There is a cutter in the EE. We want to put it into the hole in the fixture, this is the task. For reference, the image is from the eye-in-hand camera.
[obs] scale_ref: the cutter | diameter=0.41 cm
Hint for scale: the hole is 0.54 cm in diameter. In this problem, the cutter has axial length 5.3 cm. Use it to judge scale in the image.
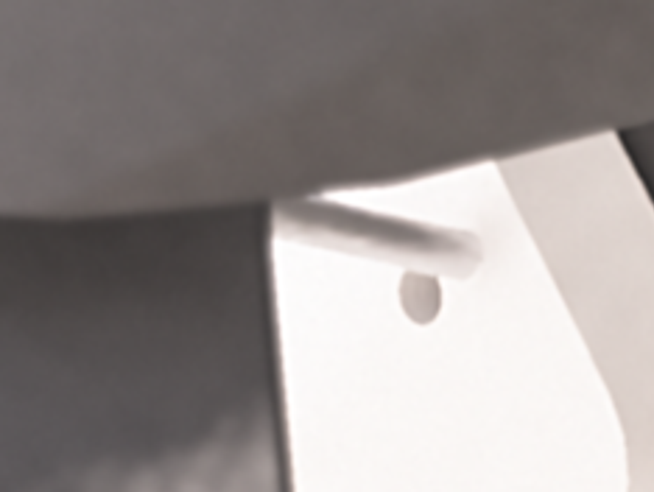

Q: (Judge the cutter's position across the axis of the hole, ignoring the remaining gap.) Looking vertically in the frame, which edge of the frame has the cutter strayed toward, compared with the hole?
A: The top edge

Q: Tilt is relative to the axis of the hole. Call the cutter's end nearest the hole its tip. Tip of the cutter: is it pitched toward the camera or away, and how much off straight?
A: Toward, 3.4°

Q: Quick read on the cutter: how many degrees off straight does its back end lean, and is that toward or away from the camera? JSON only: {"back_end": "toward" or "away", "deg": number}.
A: {"back_end": "away", "deg": 3.4}

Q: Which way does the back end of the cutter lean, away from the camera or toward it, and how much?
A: Away from the camera, 3.4 degrees.

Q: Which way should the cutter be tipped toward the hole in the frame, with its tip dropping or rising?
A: rising

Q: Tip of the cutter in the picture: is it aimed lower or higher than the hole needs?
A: lower

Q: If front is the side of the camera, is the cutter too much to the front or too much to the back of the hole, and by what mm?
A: Too much to the front, 6.9 mm.

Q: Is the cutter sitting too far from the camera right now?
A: No
